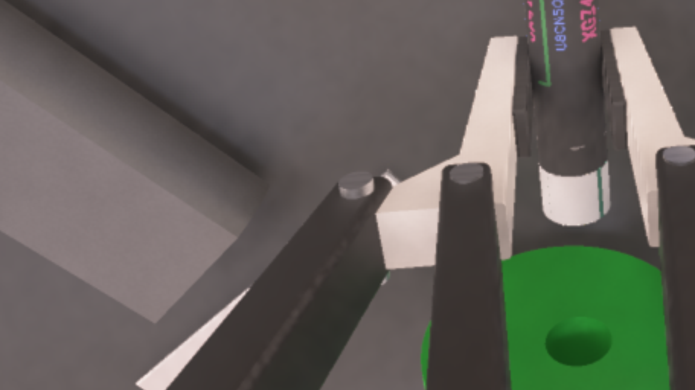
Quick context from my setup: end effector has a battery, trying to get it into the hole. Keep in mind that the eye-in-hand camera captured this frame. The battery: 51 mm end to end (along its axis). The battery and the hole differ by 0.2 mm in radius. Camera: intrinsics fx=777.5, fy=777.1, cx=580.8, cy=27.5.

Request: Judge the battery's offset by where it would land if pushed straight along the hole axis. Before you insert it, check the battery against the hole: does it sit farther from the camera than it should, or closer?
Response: Farther

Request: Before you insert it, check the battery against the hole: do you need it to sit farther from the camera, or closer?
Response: Closer

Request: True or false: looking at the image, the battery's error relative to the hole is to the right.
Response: True

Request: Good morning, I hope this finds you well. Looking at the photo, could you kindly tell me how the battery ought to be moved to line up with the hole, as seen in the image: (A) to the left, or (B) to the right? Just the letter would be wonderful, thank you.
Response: A

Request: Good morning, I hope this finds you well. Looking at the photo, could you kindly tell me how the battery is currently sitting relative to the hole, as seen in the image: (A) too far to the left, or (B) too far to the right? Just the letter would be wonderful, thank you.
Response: B
